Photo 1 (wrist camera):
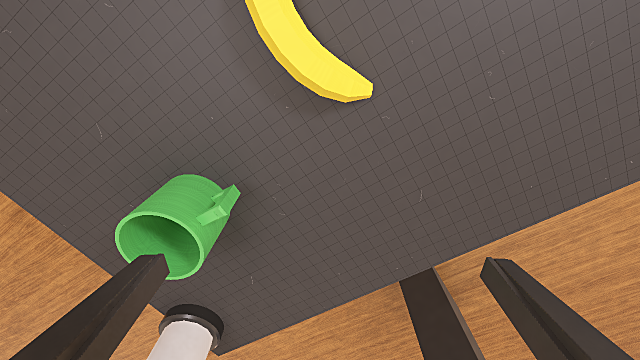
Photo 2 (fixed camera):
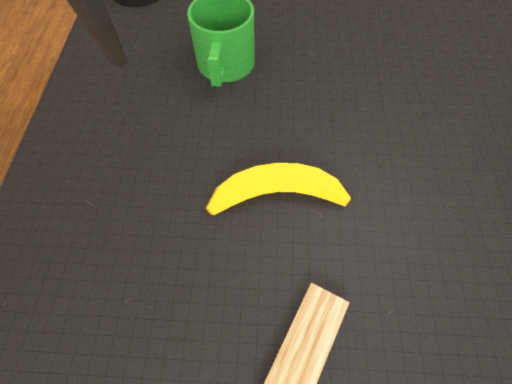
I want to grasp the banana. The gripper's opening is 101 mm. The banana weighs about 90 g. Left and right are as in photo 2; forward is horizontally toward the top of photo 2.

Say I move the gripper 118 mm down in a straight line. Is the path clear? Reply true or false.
true
